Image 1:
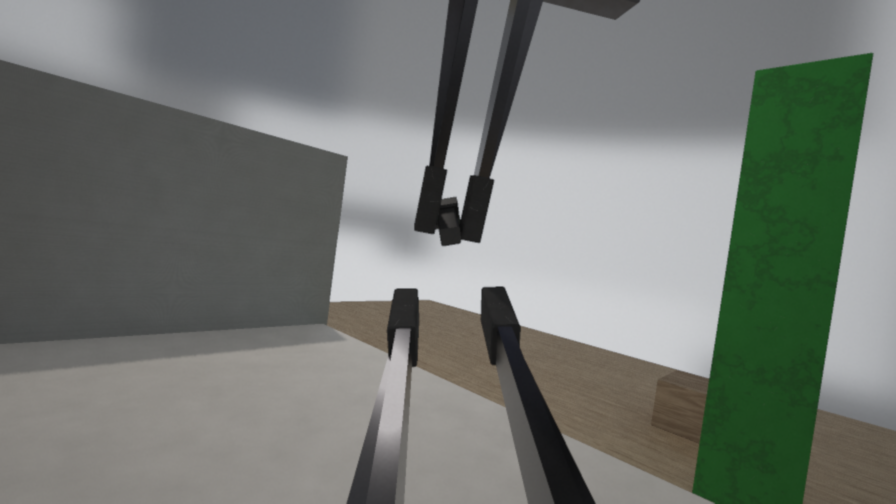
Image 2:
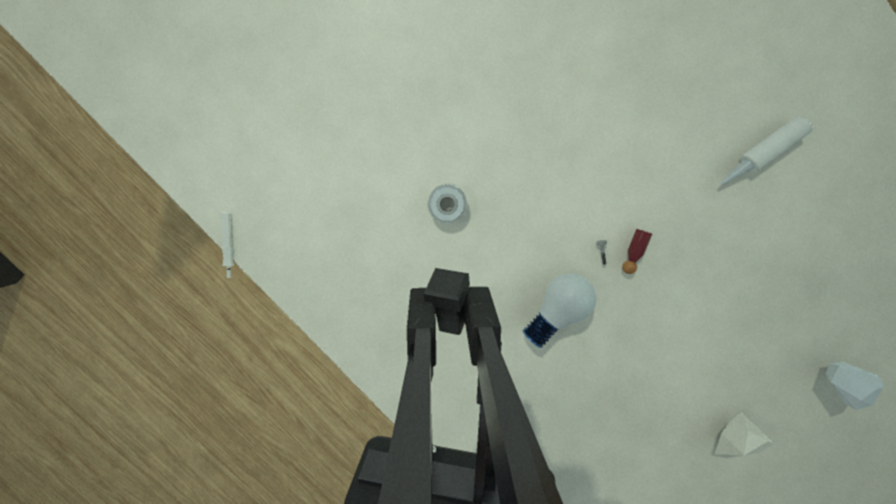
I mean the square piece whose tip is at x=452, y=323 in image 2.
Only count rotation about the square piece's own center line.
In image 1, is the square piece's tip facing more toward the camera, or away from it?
Toward
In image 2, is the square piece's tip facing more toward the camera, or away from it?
Away
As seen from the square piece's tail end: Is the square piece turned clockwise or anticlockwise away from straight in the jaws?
Clockwise
